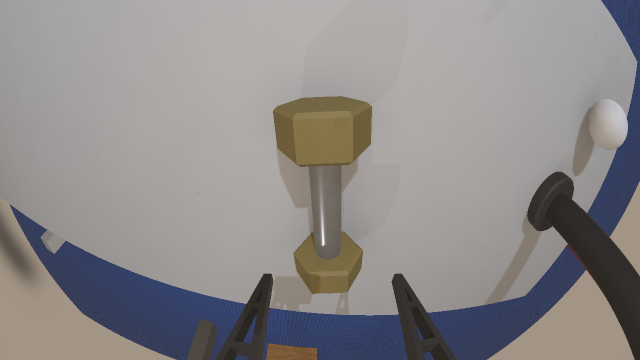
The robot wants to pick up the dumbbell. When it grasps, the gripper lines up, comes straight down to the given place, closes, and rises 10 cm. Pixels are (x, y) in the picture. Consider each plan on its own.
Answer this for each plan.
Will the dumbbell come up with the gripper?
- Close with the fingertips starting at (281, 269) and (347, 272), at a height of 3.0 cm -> No
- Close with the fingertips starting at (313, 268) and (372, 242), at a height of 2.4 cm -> No
